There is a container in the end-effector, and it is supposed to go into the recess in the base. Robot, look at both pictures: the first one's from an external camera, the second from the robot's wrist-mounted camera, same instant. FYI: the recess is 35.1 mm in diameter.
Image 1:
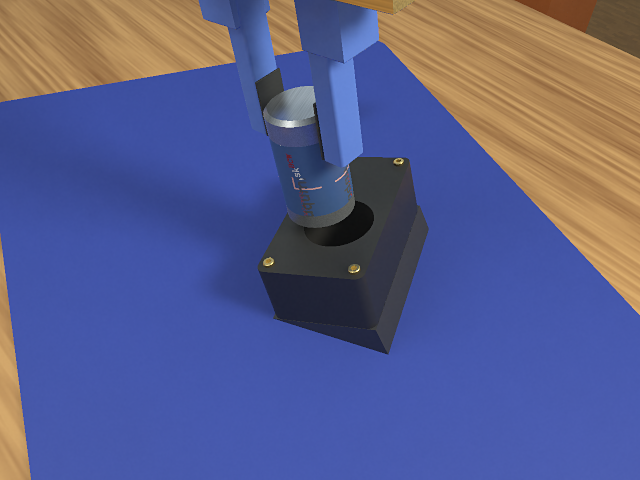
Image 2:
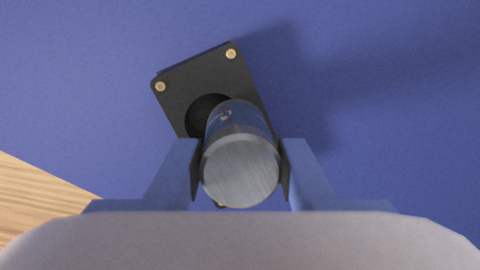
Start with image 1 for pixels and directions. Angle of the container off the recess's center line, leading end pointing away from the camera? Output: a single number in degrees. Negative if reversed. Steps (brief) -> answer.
If it were straight, the container would be seen about 53° from end-on
It's seen about 52° from end-on
Its back end leans 53 - 52 = 1° closer to the camera, so its leading end points farther from the camera
Answer: 1
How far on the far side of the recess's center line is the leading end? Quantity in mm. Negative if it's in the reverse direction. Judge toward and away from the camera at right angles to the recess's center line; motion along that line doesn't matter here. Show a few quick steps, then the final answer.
Image 1: leading end at (321, 208), recess at (338, 222)
Image 2: leading end at (236, 126), recess at (214, 122)
Let g be the gap along the axis, d the offset away from image 1's camera, and s the offset to the right in image 1
s ≈ -6.3 mm
In image 1 it looks 8.8 mm out along the axis: 0.79 g + 0.62 d + 0.01 s = 8.8
In image 2 it looks 12.3 mm across the axis (right is positive): 0.77 d - 0.64 s = 12.3
Solving: g = 2.8 mm, d = 10.7 mm
Answer: 10.7
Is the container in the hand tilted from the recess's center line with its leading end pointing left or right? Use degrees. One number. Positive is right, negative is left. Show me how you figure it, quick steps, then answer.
Leading end at (321, 208)
50 mm back along its center line: (303, 122)
If it were straight, that would be at (297, 123)
The difference has a component of 6.5 px right
At about 2.21 px/mm, that's 6.5 / 2.21 = 2.9 mm
Its back end leans asin(2.9 / 50) = 3° that way, so its leading end points left
Answer: -3
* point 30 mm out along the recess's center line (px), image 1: (325, 173)
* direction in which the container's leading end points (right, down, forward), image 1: [0.16, 0.75, 0.64]
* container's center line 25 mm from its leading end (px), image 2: (237, 142)
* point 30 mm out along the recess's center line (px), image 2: (215, 139)
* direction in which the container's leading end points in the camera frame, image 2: [-0.05, -0.35, 0.94]
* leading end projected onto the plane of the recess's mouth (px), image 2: (235, 124)
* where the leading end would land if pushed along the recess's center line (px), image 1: (323, 213)
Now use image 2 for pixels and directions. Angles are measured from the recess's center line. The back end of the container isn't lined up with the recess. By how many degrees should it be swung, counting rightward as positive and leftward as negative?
+3°
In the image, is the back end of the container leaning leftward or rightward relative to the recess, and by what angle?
Leftward, 3°
